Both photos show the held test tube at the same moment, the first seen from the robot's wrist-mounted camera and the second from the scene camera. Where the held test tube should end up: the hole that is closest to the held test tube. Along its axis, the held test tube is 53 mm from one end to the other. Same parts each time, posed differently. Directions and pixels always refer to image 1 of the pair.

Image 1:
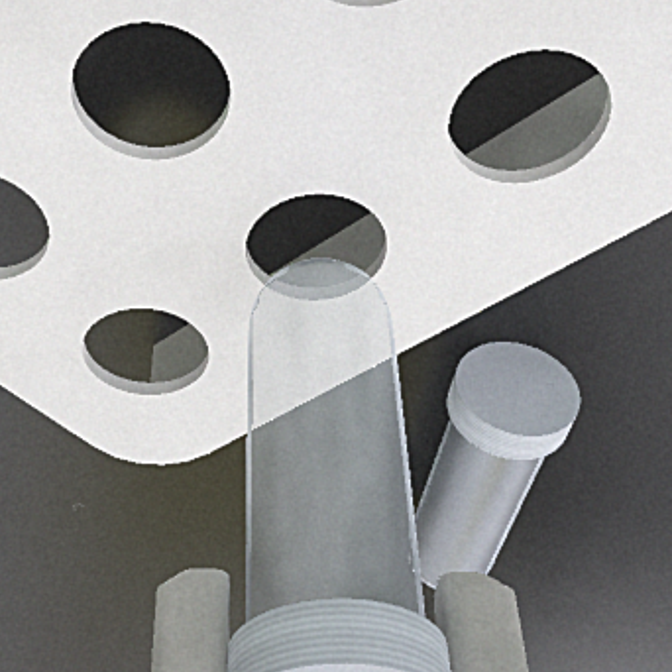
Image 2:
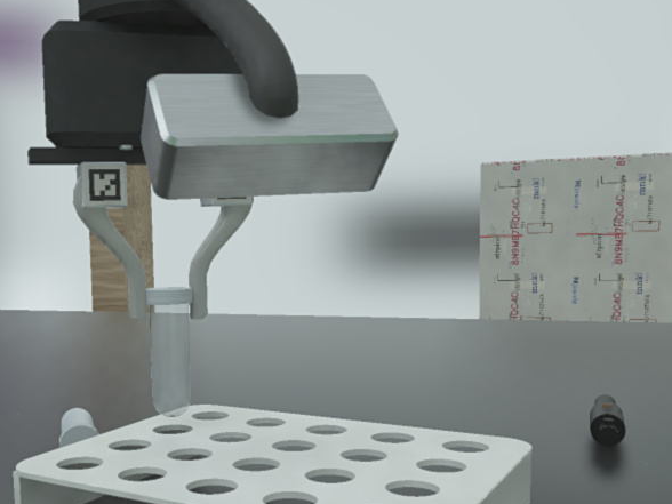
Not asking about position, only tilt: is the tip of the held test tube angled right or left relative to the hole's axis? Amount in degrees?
0°

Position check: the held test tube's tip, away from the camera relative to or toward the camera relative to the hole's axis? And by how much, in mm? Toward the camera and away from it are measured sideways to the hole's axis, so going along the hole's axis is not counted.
0 mm

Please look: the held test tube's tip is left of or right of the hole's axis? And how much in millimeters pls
0 mm

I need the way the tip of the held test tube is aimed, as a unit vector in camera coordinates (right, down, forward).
[0.03, -0.75, 0.66]

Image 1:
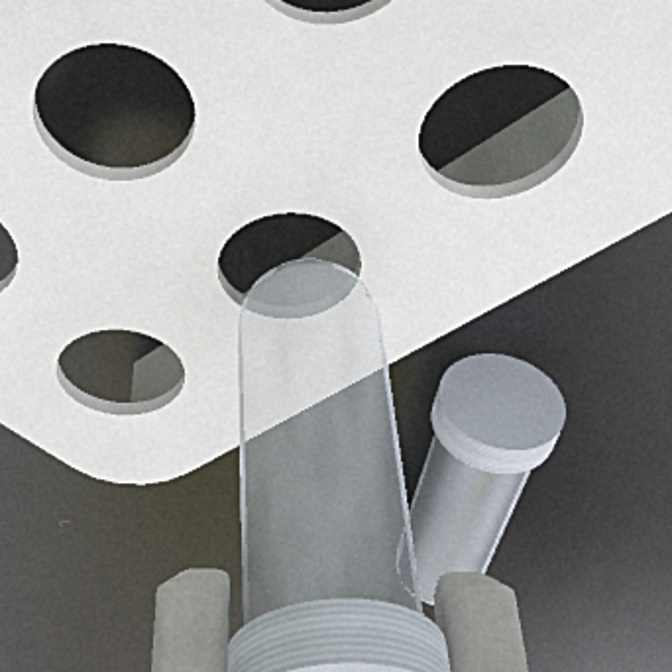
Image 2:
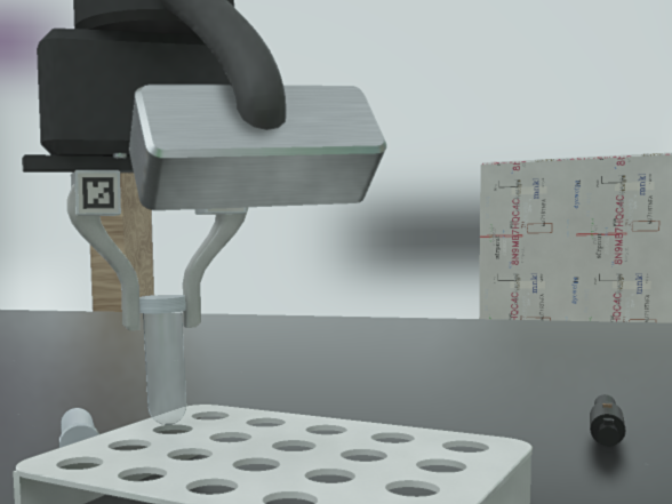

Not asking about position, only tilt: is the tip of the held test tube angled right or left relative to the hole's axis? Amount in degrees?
Left, 1°

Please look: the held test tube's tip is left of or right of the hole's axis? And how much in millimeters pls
Right, 2 mm

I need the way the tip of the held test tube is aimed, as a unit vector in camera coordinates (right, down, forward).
[0.00, -0.75, 0.66]

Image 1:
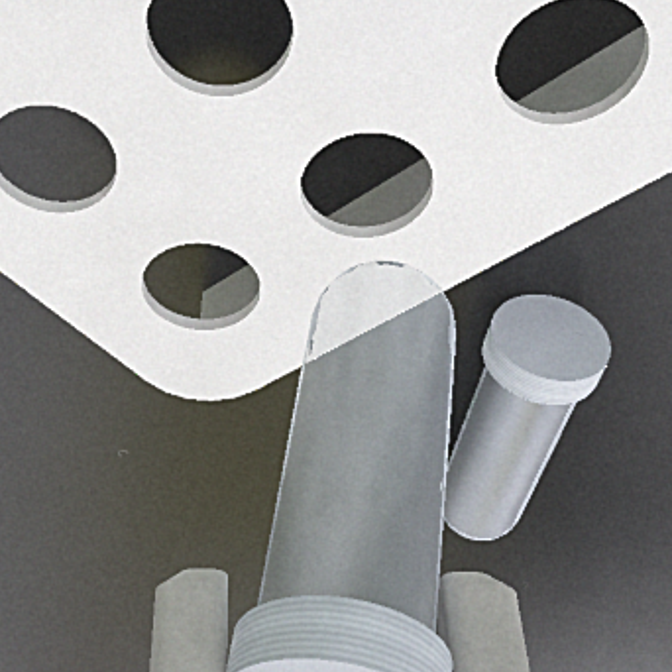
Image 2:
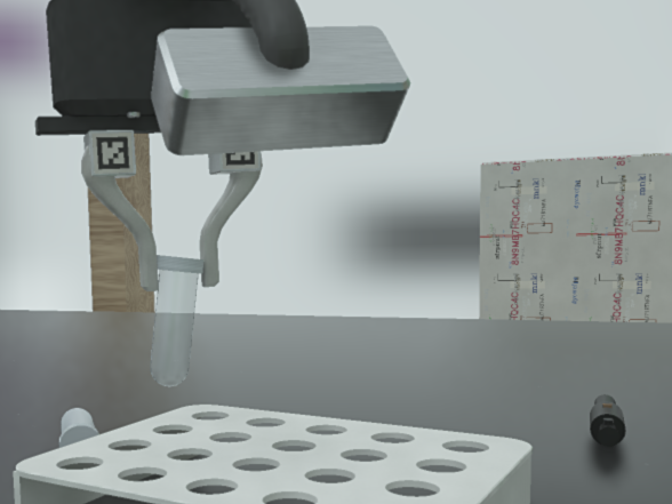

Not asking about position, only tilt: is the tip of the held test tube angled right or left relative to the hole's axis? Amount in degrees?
Right, 8°

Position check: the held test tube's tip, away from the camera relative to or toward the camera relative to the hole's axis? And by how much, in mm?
Toward, 1 mm

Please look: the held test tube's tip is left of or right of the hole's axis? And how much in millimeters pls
Right, 2 mm

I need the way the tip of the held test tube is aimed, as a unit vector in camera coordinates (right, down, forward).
[0.19, -0.74, 0.64]
